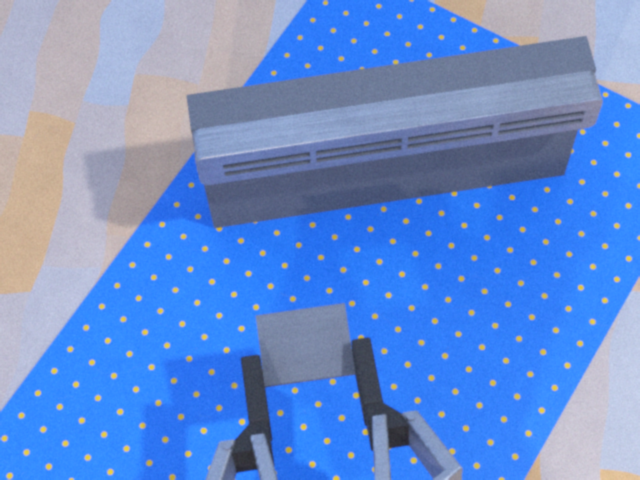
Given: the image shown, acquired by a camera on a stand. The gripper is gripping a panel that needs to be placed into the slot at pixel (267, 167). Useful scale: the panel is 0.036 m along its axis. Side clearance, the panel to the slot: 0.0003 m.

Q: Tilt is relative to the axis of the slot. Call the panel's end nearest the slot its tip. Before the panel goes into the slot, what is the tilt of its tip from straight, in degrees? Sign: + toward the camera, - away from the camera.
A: +10.2°

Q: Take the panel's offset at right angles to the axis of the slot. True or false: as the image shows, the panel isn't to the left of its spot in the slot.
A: True
